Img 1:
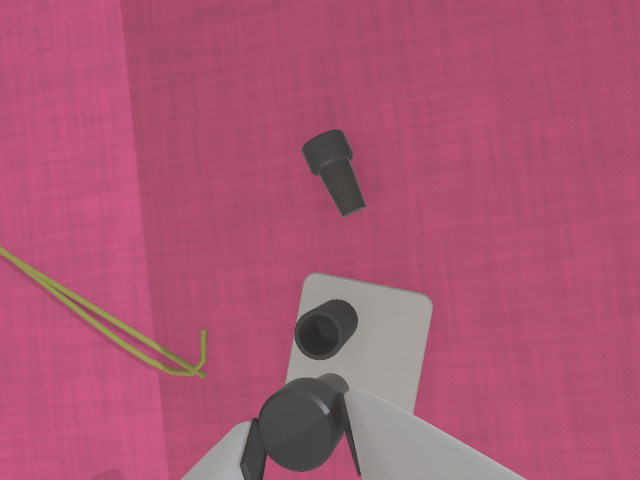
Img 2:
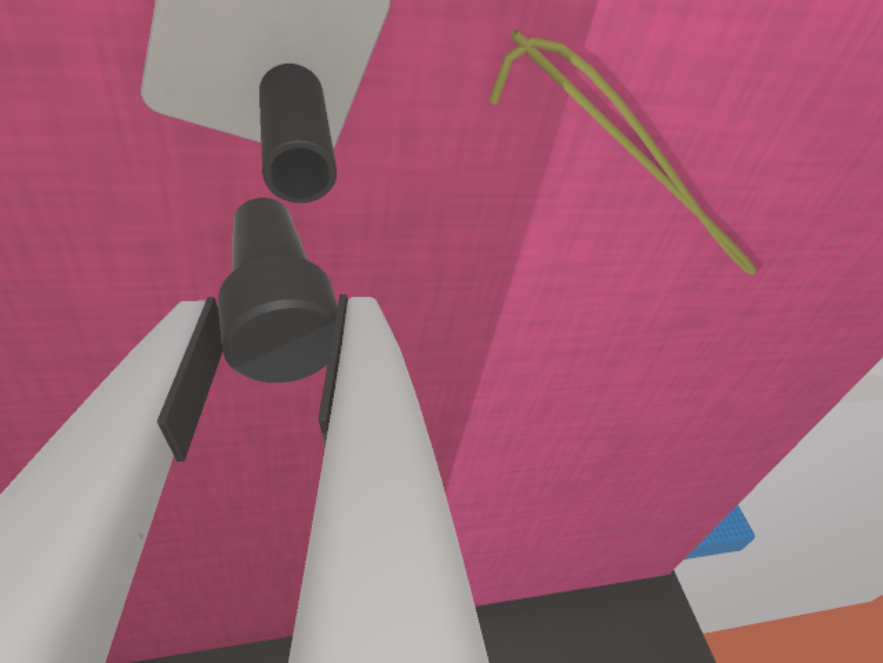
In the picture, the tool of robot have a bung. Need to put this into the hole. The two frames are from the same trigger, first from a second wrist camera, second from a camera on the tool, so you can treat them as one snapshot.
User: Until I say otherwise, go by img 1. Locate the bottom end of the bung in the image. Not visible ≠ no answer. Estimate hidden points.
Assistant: (331, 391)

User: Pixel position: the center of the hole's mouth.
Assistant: (318, 335)

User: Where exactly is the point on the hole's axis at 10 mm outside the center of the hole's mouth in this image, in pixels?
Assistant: (313, 339)

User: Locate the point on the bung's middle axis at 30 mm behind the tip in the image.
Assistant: (302, 422)

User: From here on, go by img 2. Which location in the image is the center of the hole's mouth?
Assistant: (300, 173)

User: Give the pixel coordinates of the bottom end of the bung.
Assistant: (262, 221)

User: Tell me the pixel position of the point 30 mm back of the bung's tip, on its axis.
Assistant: (280, 320)

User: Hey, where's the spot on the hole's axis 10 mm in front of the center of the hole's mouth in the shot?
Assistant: (302, 195)

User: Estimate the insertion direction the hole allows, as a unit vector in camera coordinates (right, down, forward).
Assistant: [-0.21, -0.73, 0.65]

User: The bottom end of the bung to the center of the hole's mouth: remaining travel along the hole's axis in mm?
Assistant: 37.5 mm

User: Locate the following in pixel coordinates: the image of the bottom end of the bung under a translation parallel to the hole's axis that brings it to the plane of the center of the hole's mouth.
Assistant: (258, 129)

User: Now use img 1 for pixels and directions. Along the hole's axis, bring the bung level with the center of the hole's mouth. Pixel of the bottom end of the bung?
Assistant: (348, 366)

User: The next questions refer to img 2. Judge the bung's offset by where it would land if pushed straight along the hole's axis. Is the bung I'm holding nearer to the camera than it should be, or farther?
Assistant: It's nearer than it should be.

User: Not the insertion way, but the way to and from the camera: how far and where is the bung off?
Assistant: 13.3 mm too close to the camera

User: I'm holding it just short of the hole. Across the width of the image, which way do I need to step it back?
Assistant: To the right.

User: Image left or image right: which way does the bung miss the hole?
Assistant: Image left

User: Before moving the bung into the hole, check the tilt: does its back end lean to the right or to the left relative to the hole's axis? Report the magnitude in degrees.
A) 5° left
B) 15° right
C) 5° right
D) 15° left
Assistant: C

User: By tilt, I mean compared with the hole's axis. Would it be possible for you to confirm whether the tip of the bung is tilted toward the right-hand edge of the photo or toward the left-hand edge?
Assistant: It is tilted toward the left-hand edge.
